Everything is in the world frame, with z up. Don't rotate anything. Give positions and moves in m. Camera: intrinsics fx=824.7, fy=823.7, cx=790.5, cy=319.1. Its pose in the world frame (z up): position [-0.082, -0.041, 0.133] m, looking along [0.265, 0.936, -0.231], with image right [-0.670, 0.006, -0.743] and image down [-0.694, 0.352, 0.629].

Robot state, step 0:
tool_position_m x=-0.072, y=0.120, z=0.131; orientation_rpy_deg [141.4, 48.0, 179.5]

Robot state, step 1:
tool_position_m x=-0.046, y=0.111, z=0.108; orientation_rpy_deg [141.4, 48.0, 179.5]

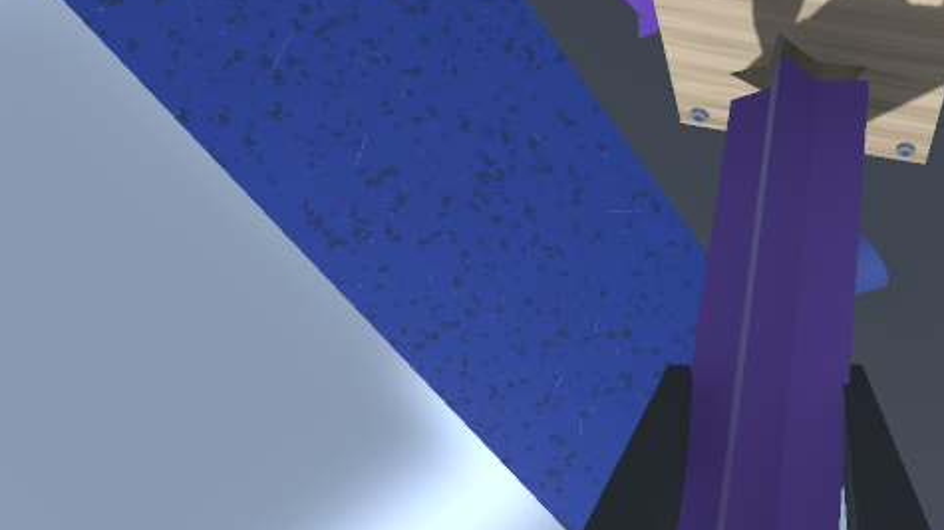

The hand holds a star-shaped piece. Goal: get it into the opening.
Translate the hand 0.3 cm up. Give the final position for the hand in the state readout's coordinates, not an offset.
x=-0.046, y=0.111, z=0.111

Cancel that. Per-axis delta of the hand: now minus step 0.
x=0.026, y=-0.009, z=-0.023

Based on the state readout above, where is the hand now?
x=-0.046, y=0.111, z=0.108

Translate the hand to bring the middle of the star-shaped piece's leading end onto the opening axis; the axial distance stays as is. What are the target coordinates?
x=-0.045, y=0.110, z=0.109
